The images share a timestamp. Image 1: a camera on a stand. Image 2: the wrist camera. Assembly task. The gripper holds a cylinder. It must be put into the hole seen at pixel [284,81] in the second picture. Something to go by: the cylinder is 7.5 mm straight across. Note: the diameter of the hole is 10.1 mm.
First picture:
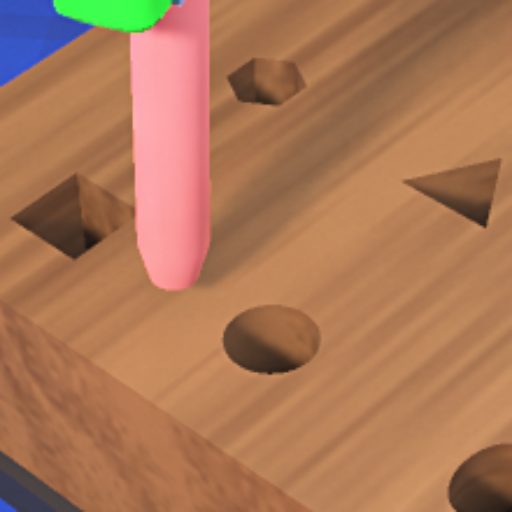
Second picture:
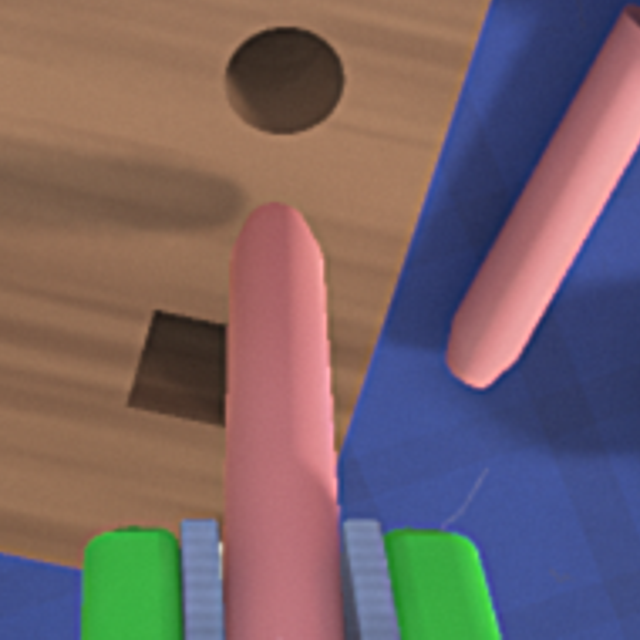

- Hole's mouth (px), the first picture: (271, 338)
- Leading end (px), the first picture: (174, 274)
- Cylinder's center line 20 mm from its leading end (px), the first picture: (171, 111)
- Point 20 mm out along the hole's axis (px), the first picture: (268, 188)
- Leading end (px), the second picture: (275, 229)
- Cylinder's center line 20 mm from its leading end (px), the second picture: (278, 397)
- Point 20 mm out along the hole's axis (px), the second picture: (311, 224)
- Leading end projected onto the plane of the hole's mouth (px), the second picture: (272, 206)
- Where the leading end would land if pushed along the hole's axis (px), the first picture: (175, 297)

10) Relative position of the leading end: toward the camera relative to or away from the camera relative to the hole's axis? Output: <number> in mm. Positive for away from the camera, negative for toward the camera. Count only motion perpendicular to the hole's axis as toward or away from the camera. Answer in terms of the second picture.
11.5

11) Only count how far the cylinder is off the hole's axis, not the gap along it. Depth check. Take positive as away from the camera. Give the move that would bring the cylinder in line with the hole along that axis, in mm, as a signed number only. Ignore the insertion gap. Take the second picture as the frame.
-11.5

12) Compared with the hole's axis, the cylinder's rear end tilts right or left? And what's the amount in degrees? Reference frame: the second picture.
Left, 5°

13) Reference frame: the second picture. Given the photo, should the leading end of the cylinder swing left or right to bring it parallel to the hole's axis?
Left

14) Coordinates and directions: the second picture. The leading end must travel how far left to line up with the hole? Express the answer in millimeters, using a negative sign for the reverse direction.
-2.8

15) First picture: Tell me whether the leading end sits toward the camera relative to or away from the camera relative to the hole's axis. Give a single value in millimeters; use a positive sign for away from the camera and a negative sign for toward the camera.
6.8

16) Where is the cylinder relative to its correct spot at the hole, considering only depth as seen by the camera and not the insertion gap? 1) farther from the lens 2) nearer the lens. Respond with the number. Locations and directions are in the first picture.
1
